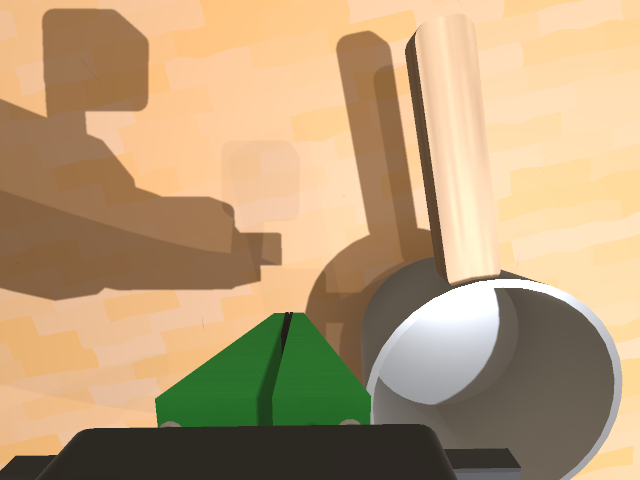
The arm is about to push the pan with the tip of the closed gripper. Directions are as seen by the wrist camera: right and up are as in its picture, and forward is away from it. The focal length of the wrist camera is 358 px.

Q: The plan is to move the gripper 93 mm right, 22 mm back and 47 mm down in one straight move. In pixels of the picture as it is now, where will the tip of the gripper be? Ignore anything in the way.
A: (540, 469)

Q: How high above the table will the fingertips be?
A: 91 mm

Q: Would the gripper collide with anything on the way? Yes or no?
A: No

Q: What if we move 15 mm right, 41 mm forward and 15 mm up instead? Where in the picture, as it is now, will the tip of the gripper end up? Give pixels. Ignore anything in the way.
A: (324, 280)

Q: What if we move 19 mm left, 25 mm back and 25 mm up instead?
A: (228, 273)

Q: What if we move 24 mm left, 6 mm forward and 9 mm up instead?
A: (235, 302)

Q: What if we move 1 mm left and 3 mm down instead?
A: (287, 333)

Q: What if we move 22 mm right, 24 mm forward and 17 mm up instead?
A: (338, 279)

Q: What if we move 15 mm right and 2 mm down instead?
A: (324, 330)

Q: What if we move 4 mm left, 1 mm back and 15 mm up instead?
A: (279, 291)
